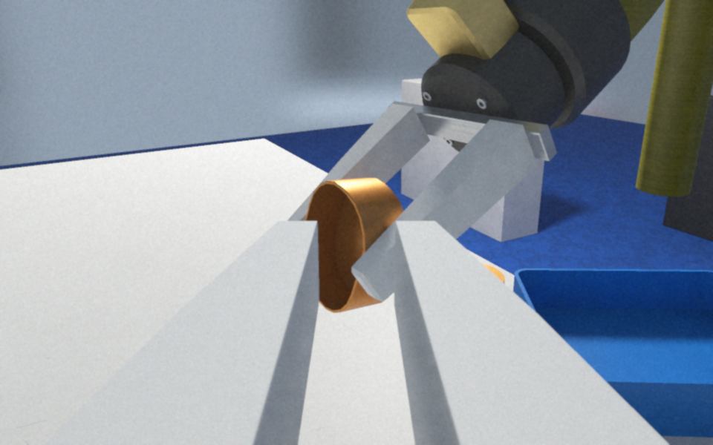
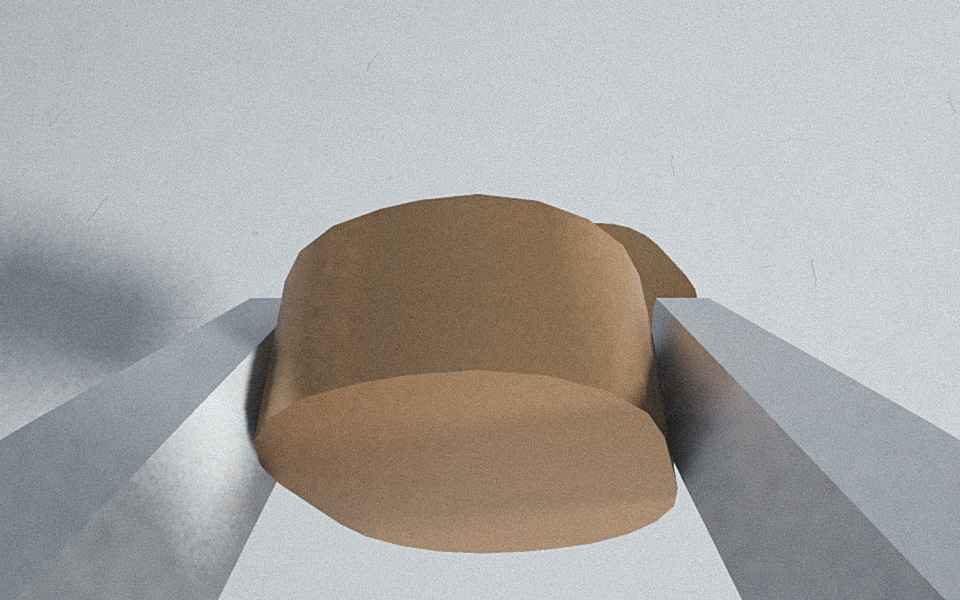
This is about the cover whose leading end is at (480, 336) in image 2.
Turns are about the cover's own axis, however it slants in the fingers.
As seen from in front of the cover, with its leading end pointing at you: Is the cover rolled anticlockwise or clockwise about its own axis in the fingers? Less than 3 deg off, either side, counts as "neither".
clockwise
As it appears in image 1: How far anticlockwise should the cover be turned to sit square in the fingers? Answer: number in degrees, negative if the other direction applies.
17.6
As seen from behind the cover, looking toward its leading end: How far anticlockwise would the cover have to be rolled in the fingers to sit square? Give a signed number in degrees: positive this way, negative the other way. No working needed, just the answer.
-17.6
